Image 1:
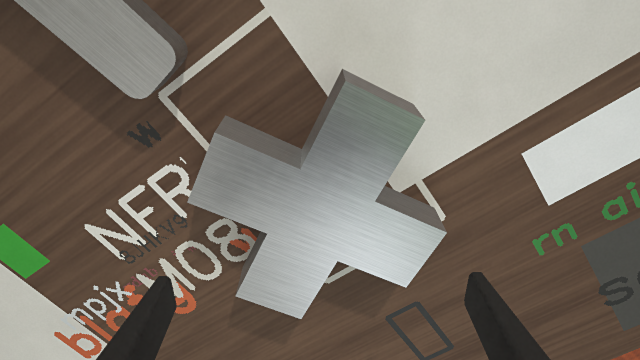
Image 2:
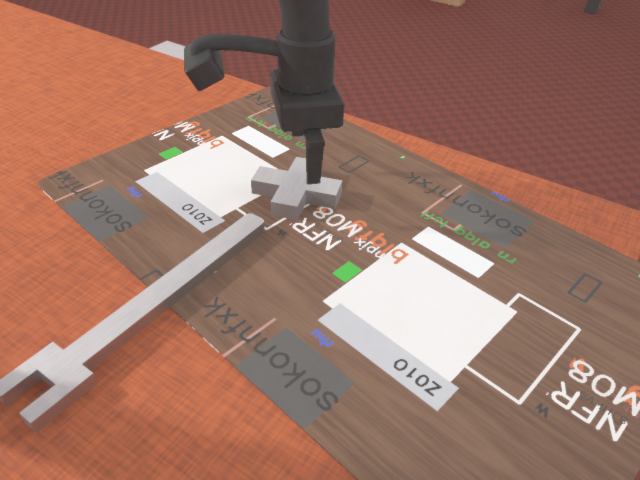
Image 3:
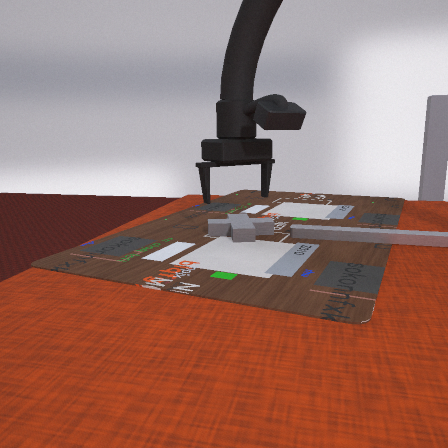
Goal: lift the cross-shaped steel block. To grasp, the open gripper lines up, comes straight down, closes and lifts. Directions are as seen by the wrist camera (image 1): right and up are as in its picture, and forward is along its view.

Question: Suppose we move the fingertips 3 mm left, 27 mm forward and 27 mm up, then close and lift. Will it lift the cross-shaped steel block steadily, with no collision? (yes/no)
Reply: yes
